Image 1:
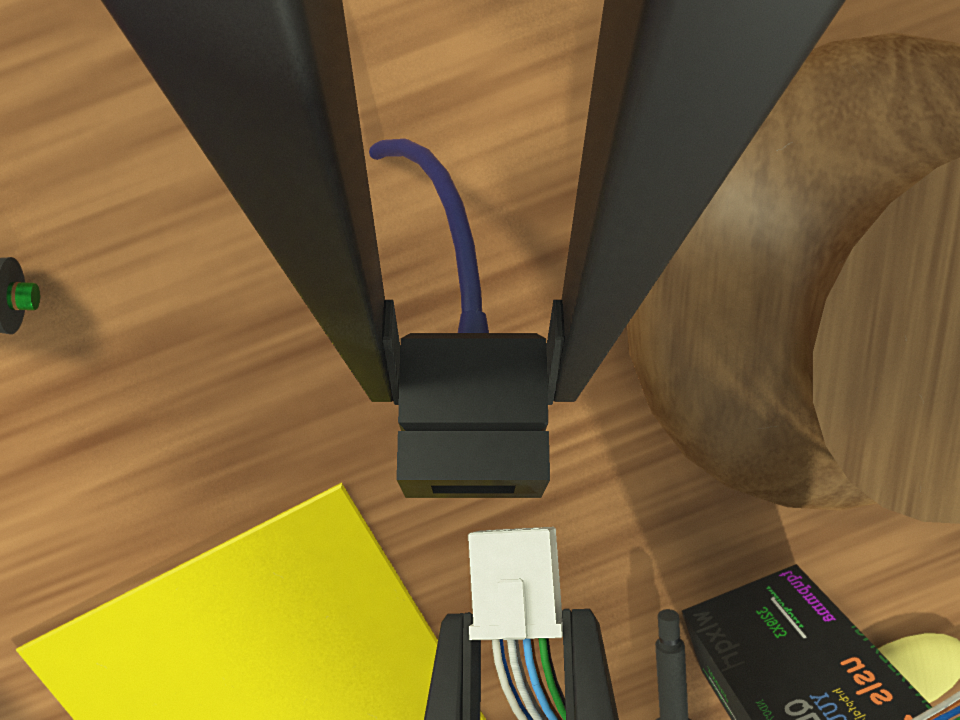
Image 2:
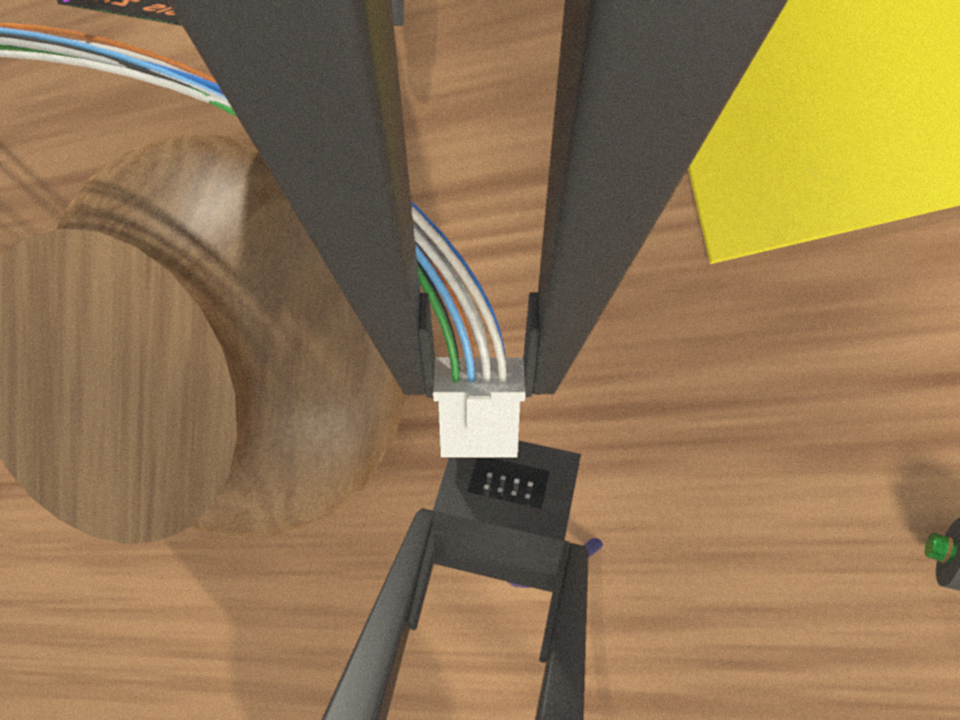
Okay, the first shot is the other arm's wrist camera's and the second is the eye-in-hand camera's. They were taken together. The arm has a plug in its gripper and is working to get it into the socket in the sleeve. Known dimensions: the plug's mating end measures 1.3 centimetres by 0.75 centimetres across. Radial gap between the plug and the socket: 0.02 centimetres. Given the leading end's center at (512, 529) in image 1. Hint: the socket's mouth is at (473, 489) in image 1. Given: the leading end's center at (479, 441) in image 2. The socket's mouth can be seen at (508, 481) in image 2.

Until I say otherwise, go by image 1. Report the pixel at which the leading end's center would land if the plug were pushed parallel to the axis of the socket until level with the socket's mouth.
(512, 492)

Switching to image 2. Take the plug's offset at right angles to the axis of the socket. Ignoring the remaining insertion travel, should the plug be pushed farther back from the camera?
No.

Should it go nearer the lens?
Yes

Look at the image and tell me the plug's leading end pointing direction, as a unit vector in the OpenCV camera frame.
[0.00, 0.73, 0.69]

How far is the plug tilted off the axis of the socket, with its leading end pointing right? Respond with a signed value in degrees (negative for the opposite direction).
+2

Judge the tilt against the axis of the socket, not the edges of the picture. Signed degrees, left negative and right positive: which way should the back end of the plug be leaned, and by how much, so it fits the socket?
+2°

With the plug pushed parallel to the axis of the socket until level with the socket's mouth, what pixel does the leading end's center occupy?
(478, 459)

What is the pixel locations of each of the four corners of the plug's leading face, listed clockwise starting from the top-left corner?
(442, 425), (515, 425), (516, 457), (441, 457)

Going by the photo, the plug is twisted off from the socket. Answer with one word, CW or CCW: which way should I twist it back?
CW

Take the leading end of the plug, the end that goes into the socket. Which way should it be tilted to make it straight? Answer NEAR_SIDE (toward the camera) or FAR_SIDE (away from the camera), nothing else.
FAR_SIDE

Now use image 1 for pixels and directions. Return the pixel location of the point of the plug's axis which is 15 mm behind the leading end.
(519, 625)

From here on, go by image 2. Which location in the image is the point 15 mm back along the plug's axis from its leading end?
(479, 380)

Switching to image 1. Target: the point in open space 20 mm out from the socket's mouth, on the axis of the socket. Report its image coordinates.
(473, 619)

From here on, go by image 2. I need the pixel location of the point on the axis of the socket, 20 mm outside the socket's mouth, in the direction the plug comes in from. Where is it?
(515, 419)

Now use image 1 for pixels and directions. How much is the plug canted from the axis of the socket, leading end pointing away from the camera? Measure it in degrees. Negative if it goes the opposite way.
-9

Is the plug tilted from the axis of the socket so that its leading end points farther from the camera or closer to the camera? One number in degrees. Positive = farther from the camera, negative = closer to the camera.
-9
